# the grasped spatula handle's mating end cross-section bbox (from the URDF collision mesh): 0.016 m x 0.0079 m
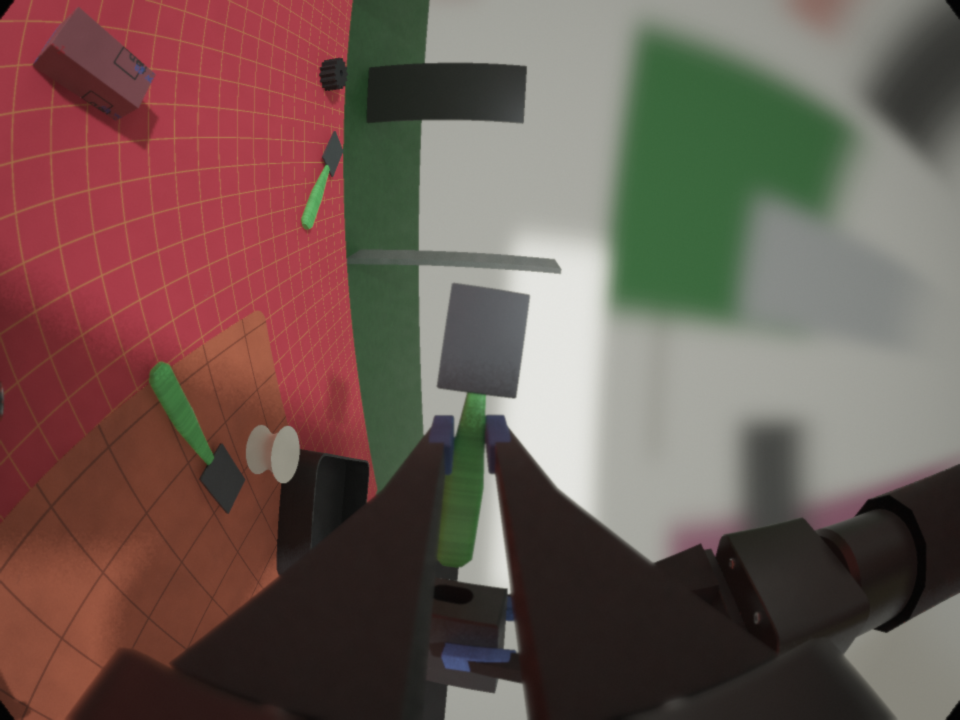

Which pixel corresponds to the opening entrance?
[451, 594]
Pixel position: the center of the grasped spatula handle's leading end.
[452, 564]
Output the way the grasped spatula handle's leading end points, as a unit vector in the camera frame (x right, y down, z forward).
[-0.14, 0.99, -0.01]
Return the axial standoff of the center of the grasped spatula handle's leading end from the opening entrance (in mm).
10.5 mm
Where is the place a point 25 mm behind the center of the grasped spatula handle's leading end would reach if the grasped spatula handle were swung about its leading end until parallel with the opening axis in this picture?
[449, 517]
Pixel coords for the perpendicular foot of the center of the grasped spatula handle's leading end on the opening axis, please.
[450, 577]
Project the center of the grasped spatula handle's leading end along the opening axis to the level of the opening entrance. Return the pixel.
[453, 580]
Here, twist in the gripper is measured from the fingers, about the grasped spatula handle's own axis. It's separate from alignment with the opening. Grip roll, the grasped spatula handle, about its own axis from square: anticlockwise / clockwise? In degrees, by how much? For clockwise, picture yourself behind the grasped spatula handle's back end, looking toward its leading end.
Anticlockwise, 1°
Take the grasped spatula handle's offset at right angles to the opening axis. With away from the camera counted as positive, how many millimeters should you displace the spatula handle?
-8.1 mm
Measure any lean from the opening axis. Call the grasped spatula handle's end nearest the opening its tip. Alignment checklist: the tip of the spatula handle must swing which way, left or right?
right
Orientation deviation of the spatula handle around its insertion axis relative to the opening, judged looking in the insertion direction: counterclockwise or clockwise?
counterclockwise
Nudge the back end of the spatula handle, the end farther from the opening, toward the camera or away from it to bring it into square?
Toward the camera
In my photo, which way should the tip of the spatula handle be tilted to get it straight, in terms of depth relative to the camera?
Away from the camera
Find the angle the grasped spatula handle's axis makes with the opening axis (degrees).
15°
